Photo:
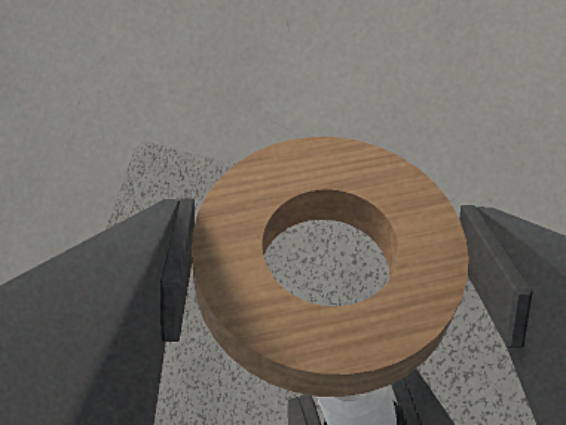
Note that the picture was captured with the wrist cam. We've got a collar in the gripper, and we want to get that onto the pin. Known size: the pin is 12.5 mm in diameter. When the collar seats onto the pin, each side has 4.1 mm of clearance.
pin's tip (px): (349, 376)
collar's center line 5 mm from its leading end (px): (328, 257)
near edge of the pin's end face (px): (356, 400)
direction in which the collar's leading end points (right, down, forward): [-0.04, 0.53, 0.85]
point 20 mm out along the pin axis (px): (334, 325)
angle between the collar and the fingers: 54 degrees
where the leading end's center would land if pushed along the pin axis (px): (334, 305)
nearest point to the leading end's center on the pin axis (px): (341, 348)

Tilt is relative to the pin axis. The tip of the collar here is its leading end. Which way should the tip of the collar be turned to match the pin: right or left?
Right

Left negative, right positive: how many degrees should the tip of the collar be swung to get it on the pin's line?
13°

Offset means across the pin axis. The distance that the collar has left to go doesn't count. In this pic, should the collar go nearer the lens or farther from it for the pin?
Nearer

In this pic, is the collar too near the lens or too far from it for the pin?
Too far
